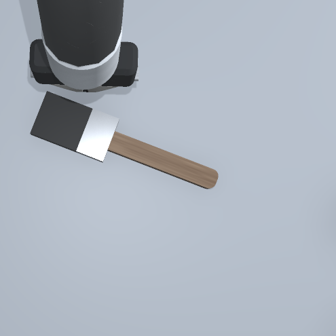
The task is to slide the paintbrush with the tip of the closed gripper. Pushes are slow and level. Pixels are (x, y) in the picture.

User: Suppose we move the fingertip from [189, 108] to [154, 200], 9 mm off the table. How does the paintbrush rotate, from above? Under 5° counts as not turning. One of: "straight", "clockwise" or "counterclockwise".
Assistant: clockwise

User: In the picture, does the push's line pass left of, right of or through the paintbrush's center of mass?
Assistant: Right of it

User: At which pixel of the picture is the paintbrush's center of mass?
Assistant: [111, 141]

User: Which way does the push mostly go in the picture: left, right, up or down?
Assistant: down
